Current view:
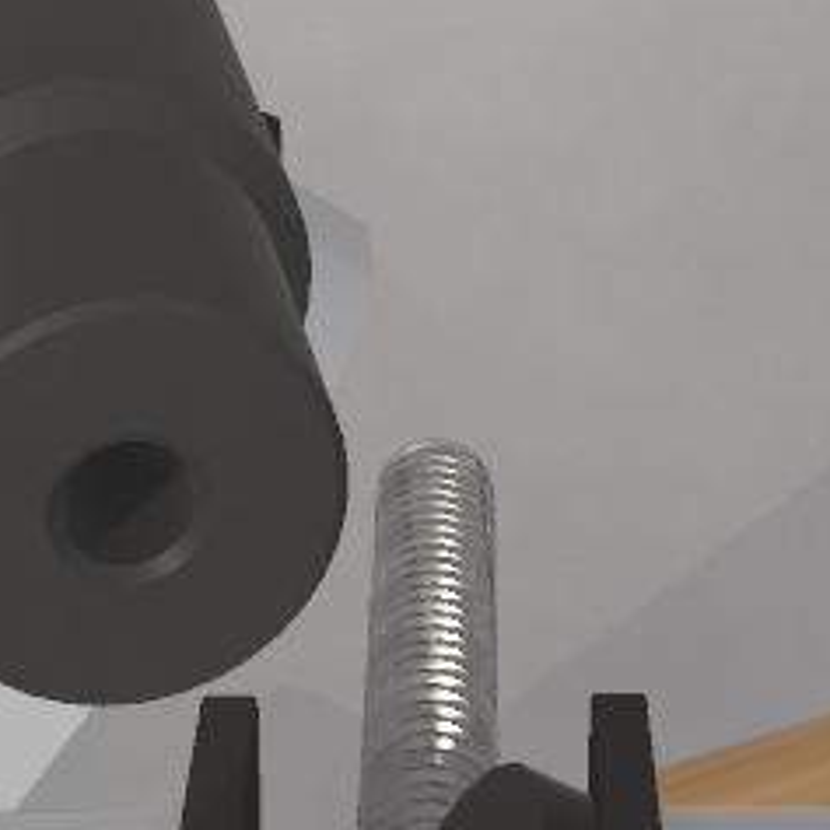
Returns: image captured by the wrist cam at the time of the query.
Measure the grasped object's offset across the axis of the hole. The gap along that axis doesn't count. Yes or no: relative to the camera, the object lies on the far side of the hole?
Yes
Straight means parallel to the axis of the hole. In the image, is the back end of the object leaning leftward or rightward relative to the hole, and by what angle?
Leftward, 13°
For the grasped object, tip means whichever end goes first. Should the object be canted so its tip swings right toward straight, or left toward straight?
Left
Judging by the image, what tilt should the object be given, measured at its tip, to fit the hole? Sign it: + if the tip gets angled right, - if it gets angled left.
-13°
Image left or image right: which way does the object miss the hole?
Image right
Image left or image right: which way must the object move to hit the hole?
Image left
